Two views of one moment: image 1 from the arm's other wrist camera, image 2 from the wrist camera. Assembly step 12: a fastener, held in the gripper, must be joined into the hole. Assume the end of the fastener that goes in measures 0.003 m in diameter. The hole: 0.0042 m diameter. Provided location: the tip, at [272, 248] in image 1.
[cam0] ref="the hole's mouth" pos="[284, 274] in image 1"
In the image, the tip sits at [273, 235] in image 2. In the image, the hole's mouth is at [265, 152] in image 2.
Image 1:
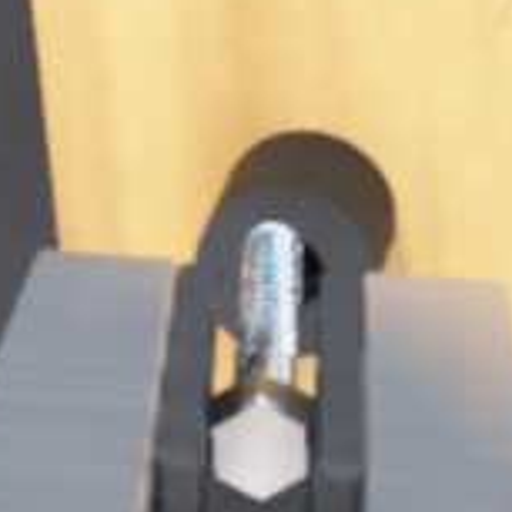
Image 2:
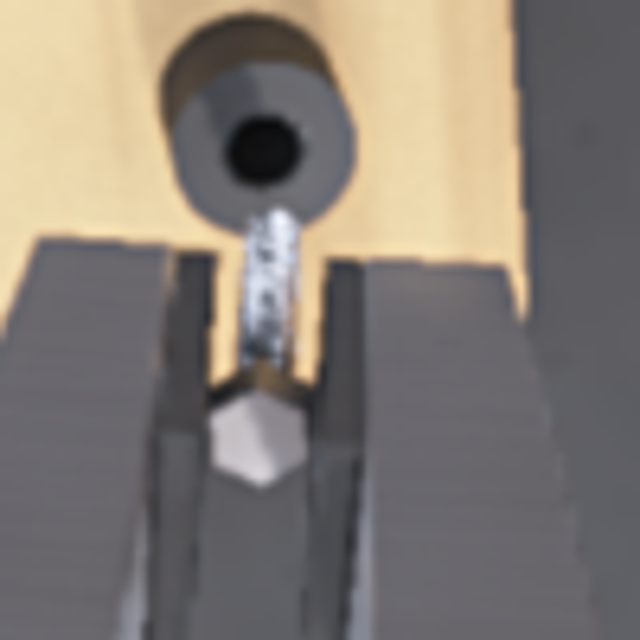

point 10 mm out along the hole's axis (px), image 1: [250, 359]
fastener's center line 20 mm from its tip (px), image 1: [261, 432]
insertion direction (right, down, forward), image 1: [0.21, -0.28, 0.94]
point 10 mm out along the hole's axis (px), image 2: [289, 228]
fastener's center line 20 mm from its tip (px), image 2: [260, 418]
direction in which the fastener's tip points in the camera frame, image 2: [0.06, -0.27, 0.96]
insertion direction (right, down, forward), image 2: [-0.09, -0.26, 0.96]
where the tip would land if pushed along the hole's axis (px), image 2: [264, 208]
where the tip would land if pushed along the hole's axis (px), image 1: [284, 220]
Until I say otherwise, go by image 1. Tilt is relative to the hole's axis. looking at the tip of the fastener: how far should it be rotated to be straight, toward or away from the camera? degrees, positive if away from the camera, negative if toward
-4°
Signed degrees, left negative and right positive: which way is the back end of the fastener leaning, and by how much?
+8°
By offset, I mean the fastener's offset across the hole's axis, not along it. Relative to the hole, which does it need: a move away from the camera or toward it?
away
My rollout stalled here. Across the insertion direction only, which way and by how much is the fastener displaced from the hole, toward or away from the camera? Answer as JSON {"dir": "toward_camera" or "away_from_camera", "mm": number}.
{"dir": "toward_camera", "mm": 3.0}
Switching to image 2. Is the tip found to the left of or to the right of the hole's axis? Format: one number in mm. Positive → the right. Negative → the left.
-0.9
